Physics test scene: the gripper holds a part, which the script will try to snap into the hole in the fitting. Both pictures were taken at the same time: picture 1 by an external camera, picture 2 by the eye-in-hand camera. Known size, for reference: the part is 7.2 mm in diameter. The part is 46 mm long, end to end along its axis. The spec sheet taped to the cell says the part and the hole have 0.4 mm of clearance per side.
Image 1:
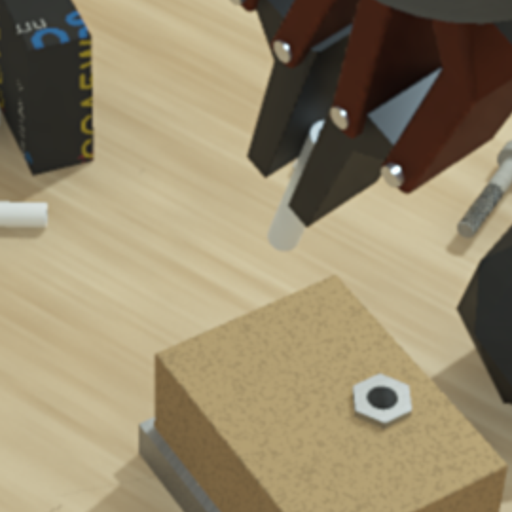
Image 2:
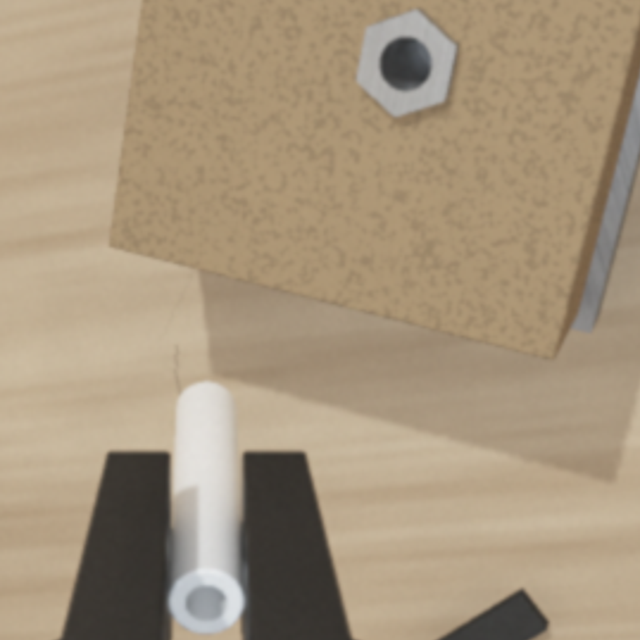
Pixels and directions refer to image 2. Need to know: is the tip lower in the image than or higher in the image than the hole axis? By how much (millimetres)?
Lower, 31.8 mm

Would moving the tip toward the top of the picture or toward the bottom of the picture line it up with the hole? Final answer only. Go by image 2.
Up

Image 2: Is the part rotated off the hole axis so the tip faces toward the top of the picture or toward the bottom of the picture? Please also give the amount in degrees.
Up, 5°

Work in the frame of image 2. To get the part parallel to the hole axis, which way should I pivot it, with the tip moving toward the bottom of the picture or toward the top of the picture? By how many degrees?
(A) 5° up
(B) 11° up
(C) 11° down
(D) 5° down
D

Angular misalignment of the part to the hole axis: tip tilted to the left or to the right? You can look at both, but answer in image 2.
Left

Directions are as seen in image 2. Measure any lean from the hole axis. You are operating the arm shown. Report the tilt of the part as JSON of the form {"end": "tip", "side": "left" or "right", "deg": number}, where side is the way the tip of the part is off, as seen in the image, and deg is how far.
{"end": "tip", "side": "left", "deg": 19}
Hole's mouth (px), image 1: (382, 397)
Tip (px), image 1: (283, 237)
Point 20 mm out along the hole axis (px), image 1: (388, 343)
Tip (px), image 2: (206, 409)
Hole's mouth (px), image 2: (405, 64)
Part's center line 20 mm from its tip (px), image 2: (206, 484)
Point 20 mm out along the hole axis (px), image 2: (373, 83)
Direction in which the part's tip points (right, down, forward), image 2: [0.00, -0.45, 0.89]
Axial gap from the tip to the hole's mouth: 71.7 mm
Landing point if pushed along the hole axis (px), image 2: (354, 269)
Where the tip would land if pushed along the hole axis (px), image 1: (269, 445)

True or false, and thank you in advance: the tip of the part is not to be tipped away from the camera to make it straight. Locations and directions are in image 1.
True

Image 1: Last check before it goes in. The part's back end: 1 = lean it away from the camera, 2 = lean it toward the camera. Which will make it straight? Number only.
1
